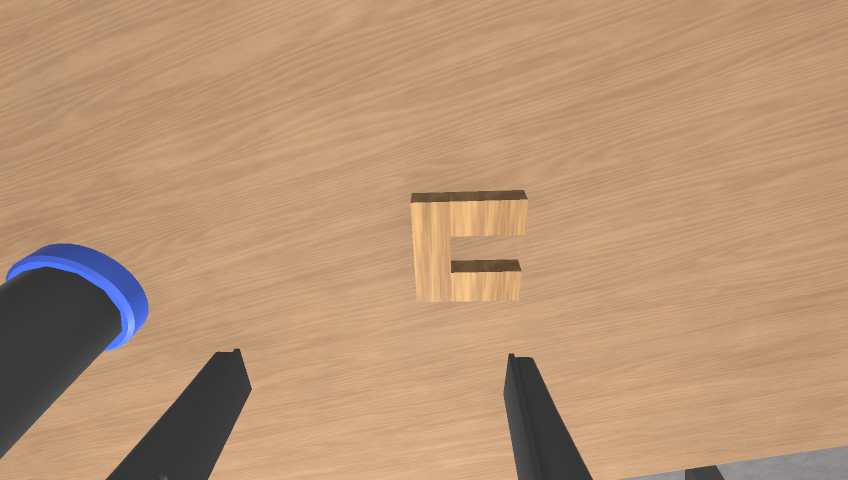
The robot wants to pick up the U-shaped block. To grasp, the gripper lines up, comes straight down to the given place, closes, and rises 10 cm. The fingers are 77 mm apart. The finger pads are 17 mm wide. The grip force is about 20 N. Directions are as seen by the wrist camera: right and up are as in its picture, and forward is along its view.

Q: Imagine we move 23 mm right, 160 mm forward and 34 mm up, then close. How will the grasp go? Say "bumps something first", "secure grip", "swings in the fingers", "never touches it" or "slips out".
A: secure grip
